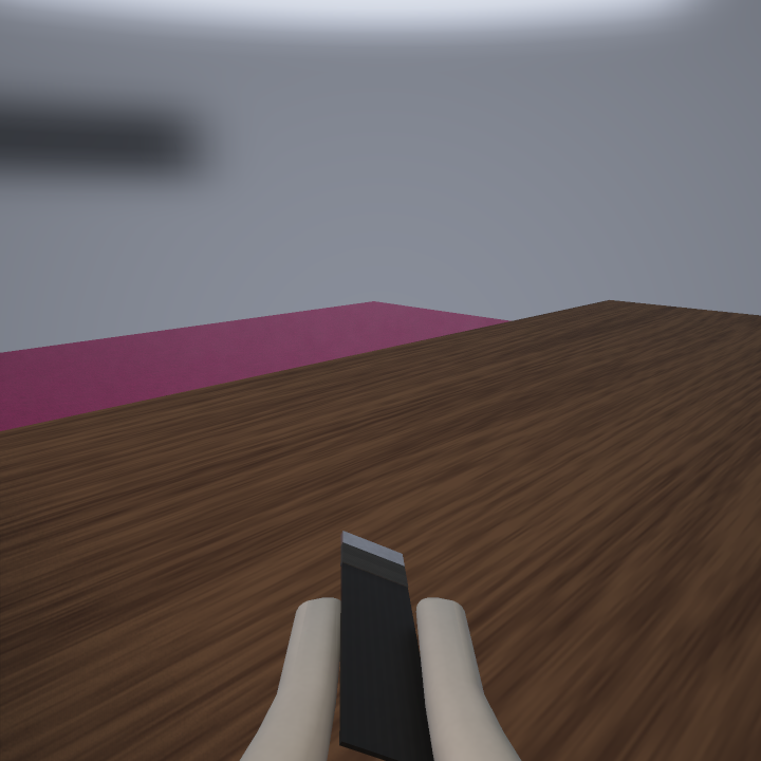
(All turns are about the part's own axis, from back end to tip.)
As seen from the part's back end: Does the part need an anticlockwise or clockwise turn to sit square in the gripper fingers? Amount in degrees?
24.8° anticlockwise
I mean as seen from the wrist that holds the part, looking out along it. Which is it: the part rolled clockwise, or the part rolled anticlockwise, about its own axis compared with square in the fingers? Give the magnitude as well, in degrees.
24.8° clockwise
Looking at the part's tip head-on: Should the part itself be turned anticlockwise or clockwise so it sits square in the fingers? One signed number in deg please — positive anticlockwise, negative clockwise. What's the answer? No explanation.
-24.8
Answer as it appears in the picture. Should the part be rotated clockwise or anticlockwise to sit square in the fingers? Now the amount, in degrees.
24.8° anticlockwise
